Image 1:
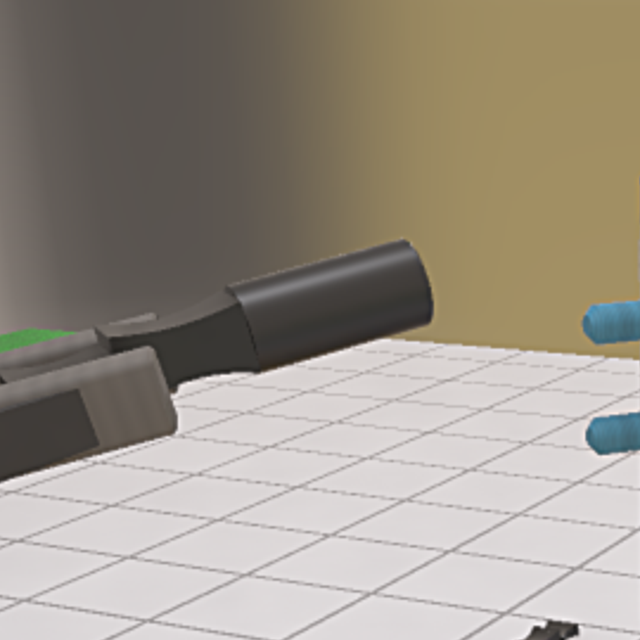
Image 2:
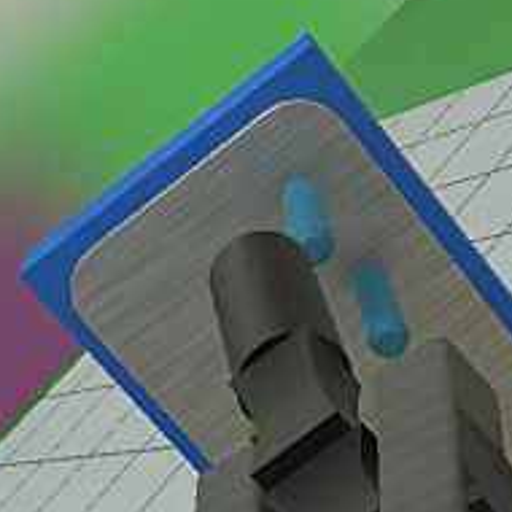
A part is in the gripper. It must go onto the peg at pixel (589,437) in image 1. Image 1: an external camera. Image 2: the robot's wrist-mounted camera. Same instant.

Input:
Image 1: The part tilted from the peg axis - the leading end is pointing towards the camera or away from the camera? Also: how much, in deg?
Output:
2° towards
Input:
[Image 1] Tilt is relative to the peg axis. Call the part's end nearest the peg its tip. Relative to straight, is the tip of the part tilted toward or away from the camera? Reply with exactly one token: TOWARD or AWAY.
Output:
TOWARD
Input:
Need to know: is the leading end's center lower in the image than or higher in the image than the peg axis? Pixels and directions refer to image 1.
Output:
higher
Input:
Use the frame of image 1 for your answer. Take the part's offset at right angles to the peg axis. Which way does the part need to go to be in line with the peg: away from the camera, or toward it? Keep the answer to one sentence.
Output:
It needs to go away from the camera.
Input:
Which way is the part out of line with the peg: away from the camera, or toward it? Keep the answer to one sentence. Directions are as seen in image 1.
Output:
It is out of line toward the camera.
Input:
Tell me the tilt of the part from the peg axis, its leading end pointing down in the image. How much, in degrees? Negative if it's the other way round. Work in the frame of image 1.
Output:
-10
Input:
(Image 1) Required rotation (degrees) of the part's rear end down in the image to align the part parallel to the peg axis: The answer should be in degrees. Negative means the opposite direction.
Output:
-10
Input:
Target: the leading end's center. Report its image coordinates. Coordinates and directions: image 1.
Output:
(416, 282)
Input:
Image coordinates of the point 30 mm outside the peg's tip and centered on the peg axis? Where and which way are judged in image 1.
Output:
(389, 463)
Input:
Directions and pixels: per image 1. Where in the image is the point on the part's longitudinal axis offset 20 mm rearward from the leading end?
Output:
(273, 321)
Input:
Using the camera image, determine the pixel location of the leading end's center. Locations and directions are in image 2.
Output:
(261, 277)
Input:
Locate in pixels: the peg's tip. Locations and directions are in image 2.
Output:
(389, 341)
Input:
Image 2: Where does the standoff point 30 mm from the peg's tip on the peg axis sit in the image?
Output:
(416, 431)
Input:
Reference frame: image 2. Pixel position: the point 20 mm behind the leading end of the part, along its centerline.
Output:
(288, 363)
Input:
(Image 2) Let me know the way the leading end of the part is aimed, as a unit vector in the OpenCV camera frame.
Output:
[-0.21, -0.48, 0.85]
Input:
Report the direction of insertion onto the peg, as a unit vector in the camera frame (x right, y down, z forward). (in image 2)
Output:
[-0.11, -0.36, 0.93]
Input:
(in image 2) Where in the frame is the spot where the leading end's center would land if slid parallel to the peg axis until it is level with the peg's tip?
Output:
(255, 220)
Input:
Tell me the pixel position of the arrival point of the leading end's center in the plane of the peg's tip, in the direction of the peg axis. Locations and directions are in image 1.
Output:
(575, 269)
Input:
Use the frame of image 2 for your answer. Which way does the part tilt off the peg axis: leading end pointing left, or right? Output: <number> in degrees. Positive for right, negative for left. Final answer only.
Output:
-4
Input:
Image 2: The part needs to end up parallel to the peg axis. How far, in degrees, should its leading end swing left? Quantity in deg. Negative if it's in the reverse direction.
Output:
-4
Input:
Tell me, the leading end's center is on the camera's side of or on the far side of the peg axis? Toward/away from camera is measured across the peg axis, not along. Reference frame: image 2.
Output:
camera's side
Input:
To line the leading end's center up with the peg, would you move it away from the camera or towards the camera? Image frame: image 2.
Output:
away
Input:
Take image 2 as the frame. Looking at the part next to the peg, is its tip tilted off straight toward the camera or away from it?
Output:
Its tip is tilted off toward the camera.
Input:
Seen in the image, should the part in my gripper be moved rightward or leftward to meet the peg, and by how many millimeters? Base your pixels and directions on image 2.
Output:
Rightward, 13.4 mm
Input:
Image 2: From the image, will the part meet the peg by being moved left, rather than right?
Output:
No
